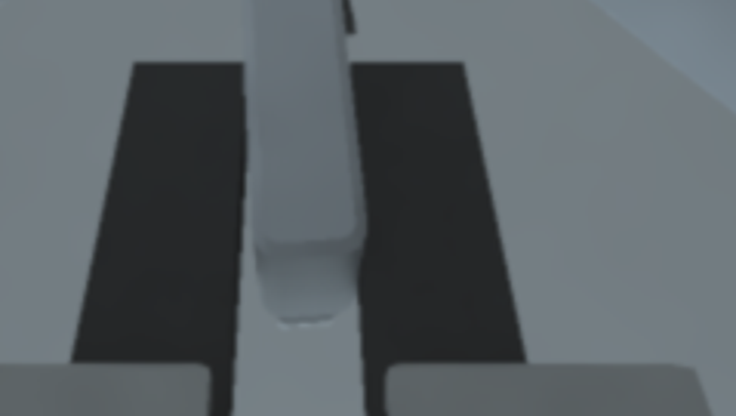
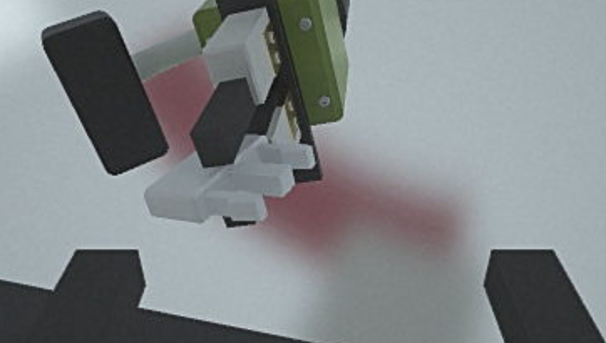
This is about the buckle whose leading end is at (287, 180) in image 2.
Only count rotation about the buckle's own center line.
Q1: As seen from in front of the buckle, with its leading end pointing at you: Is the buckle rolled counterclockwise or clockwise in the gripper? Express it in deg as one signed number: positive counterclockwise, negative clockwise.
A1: -4
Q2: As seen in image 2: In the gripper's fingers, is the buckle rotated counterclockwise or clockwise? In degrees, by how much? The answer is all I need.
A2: Clockwise, 4°
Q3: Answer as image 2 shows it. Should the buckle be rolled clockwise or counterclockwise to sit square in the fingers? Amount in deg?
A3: Counterclockwise, 4°
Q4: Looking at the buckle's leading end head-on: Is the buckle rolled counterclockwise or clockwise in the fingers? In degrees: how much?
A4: Clockwise, 4°
